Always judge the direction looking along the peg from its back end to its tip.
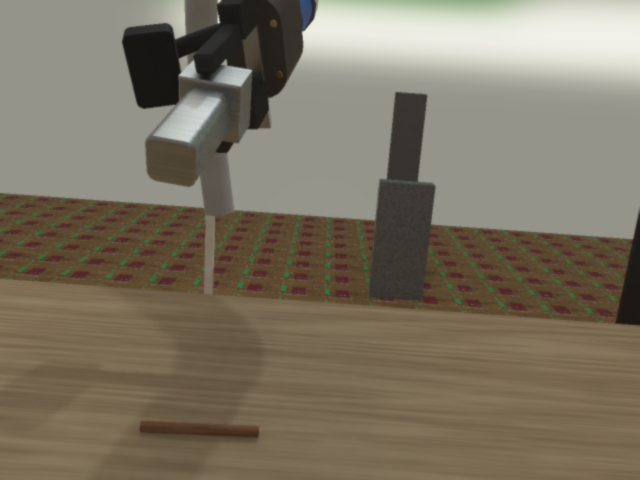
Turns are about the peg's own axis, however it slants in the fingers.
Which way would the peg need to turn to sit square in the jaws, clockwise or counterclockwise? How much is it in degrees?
Clockwise, 11 degrees
